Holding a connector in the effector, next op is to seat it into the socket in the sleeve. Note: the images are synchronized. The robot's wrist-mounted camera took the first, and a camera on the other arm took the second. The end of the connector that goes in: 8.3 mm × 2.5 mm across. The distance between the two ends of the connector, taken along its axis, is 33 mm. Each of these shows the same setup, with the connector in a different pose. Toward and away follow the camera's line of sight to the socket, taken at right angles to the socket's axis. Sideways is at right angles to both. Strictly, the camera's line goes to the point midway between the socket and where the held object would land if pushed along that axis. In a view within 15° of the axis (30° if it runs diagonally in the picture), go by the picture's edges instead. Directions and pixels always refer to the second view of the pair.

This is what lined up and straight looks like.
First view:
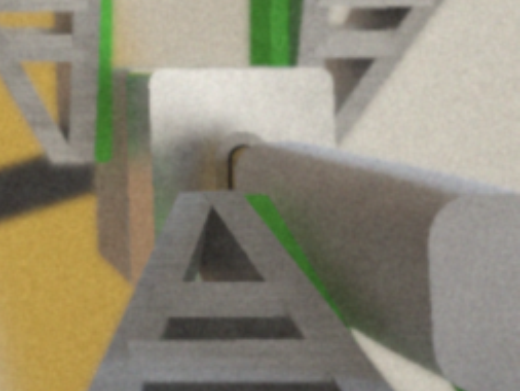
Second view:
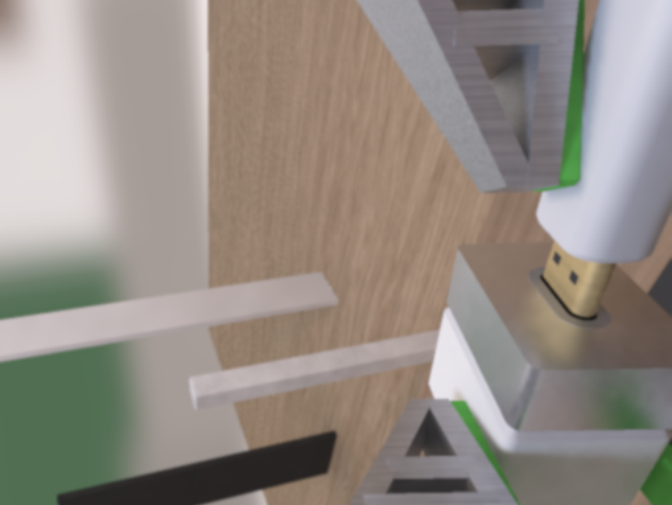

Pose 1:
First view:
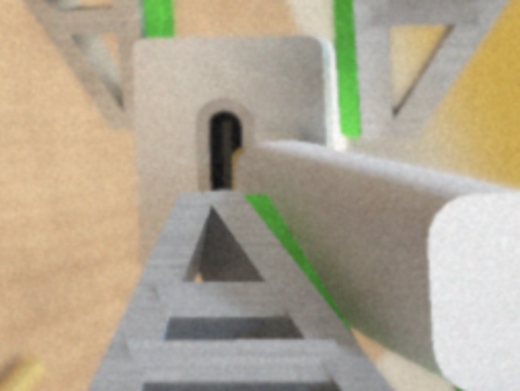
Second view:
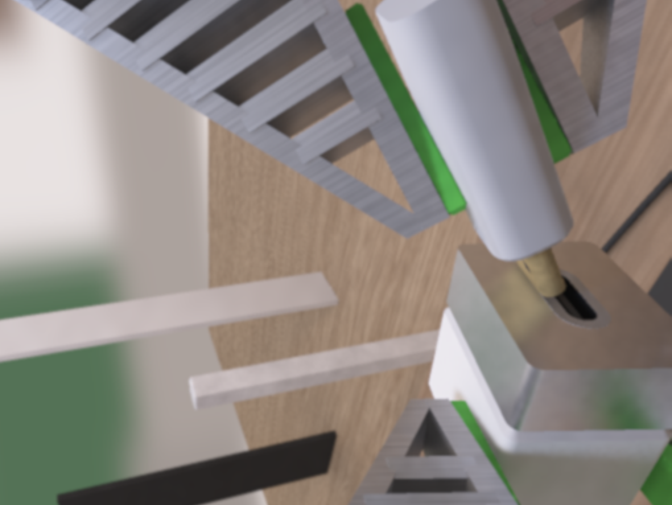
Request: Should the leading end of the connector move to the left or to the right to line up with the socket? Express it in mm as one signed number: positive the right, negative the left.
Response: 3.0
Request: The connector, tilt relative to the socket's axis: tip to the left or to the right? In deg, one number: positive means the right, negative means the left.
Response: 26
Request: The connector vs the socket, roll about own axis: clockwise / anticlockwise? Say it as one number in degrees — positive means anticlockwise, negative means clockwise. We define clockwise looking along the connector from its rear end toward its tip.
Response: 0

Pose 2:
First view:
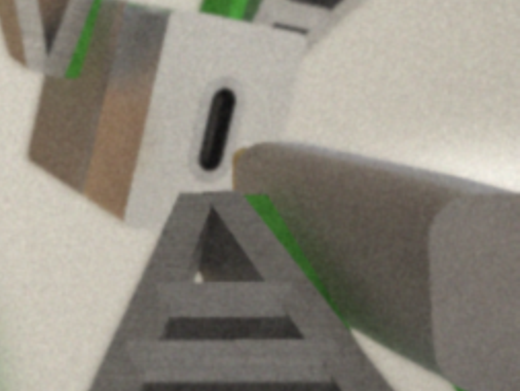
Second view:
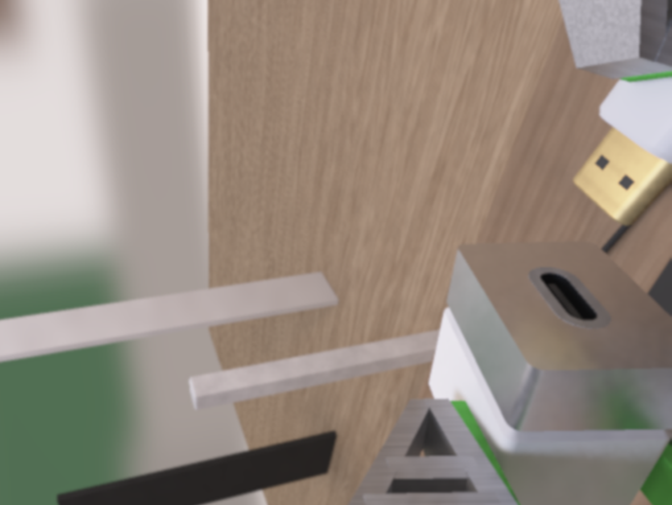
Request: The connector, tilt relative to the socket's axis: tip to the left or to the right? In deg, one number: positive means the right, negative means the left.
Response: -18
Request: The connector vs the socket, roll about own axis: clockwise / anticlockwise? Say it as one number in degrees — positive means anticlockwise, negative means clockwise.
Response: 12
